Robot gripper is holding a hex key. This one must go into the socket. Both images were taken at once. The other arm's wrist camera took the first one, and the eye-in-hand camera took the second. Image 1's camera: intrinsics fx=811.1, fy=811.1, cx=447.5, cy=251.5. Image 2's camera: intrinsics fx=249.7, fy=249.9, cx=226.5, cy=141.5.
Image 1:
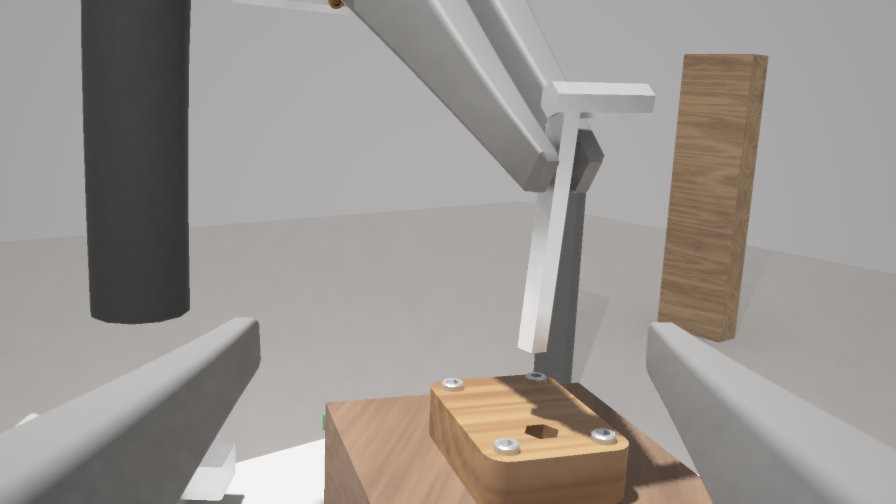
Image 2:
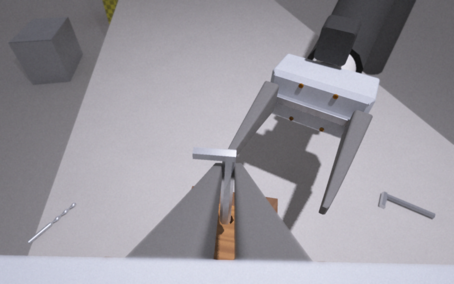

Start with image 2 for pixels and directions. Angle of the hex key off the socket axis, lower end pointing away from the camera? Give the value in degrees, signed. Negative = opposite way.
-8.7
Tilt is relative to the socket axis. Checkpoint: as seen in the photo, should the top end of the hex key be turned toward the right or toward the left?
left
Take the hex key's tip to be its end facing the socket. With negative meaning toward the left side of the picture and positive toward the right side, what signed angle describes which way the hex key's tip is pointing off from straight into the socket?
-1.5°
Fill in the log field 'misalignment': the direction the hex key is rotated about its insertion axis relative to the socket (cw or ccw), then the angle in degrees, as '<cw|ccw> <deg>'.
ccw 5.7
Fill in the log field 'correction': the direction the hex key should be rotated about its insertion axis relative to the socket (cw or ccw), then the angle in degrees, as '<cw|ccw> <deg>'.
cw 5.7
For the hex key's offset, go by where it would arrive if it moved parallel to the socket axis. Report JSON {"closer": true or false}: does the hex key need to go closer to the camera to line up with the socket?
{"closer": false}
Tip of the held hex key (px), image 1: (531, 347)
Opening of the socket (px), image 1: (541, 431)
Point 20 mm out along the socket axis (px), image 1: (547, 347)
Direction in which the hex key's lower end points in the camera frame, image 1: [-0.09, 0.94, 0.34]
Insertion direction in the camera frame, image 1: [-0.04, 0.98, 0.20]
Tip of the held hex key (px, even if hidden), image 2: (225, 220)
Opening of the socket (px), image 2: (228, 219)
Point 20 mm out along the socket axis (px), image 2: (229, 205)
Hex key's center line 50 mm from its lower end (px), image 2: (228, 166)
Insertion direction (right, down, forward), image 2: [-0.02, 0.72, 0.69]
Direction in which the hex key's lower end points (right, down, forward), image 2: [-0.05, 0.82, 0.57]
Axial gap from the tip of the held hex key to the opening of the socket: 16.4 mm
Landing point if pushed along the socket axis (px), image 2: (224, 232)
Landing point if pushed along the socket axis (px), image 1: (527, 412)
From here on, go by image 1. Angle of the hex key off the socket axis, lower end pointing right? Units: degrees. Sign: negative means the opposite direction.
-3.5
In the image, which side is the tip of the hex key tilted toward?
Left
